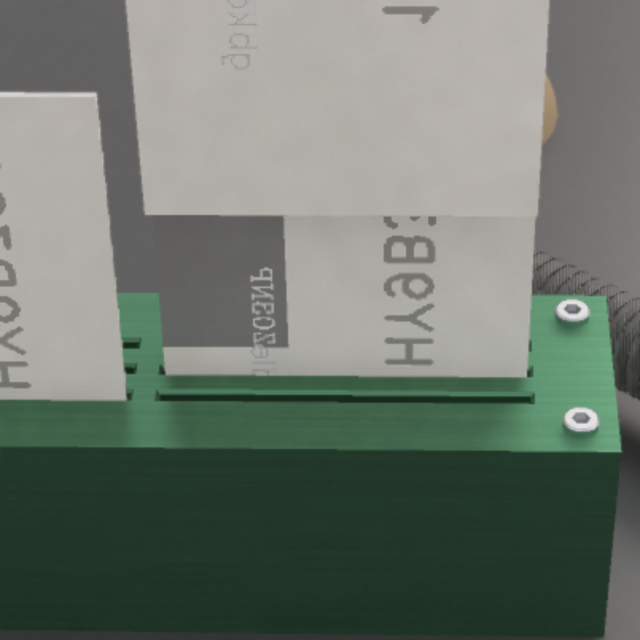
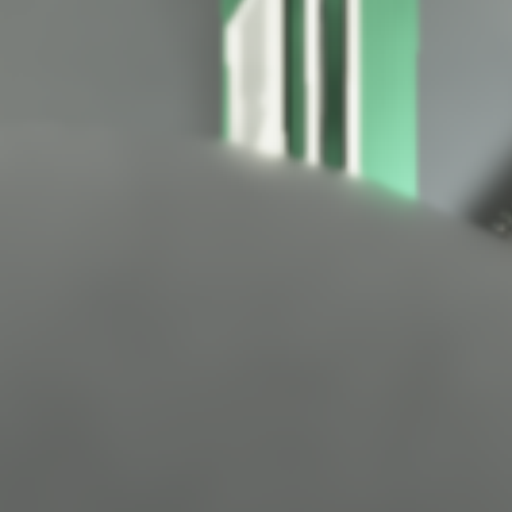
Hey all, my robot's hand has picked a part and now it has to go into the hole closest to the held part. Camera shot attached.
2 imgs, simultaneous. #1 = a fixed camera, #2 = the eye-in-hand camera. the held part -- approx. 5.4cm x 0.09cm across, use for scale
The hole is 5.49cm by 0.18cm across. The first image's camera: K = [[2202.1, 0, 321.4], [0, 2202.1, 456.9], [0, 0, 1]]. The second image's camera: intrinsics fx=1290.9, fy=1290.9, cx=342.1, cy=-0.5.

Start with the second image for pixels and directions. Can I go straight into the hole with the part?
Yes. It's lined up and straight, so push it straight in.
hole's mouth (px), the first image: (344, 396)
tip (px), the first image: (340, 214)
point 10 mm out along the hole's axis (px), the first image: (343, 343)
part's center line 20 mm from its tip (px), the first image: (338, 89)
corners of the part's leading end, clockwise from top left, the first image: (155, 212), (527, 213), (527, 217), (154, 215)
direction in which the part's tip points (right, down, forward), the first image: [0.02, 0.75, 0.66]
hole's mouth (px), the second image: (285, 78)
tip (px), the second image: (279, 113)
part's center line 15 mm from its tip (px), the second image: (274, 133)
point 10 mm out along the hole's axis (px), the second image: (283, 88)
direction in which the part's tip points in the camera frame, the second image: [0.00, -0.12, 0.99]
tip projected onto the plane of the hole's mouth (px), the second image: (287, 77)
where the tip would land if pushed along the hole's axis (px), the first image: (343, 395)
